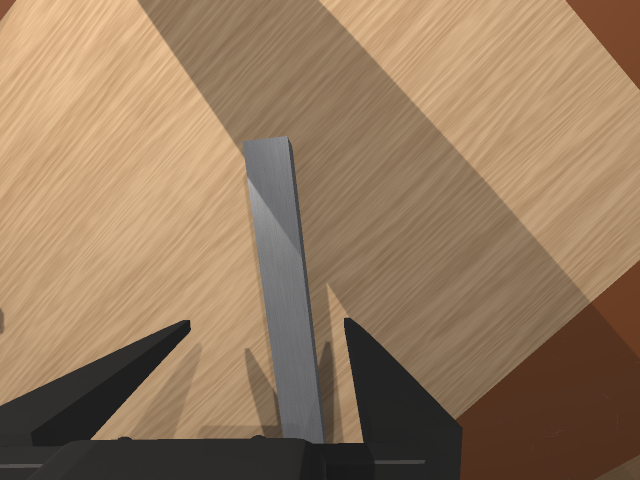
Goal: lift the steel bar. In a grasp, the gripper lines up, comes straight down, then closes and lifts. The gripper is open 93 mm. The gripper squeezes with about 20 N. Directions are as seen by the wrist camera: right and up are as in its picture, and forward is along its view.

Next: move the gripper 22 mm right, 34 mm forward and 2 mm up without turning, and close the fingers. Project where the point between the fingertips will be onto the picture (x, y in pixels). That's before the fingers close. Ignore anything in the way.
(305, 306)

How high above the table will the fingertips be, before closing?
11 mm

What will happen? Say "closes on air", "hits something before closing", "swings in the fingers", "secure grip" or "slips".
secure grip
